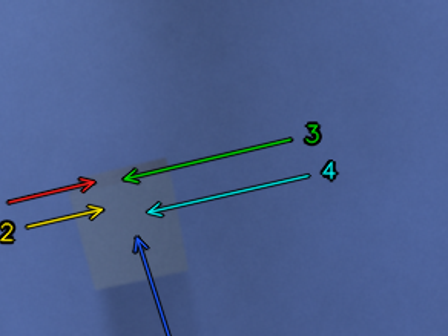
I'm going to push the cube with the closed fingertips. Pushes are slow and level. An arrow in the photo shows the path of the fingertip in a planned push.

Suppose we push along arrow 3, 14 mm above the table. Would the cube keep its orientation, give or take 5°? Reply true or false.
false
